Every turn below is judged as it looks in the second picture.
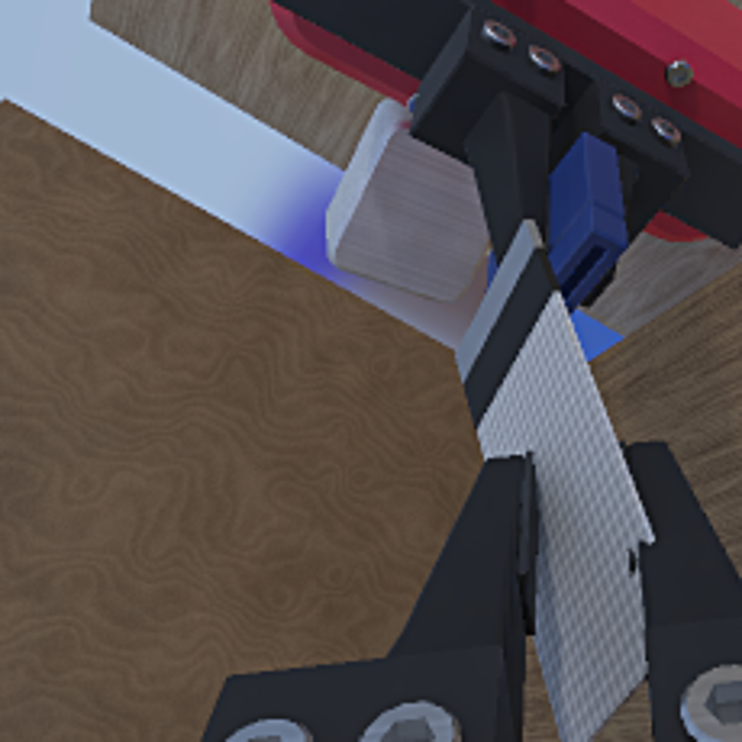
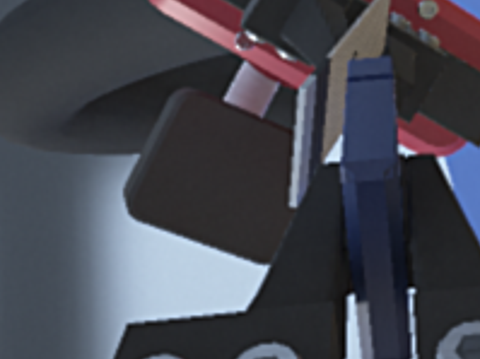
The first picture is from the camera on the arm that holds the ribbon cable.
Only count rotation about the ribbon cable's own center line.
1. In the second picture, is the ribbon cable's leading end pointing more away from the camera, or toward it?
Toward
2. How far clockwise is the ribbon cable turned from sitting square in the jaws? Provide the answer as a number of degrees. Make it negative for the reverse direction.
-29
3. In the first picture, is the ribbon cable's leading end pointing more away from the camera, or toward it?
Away
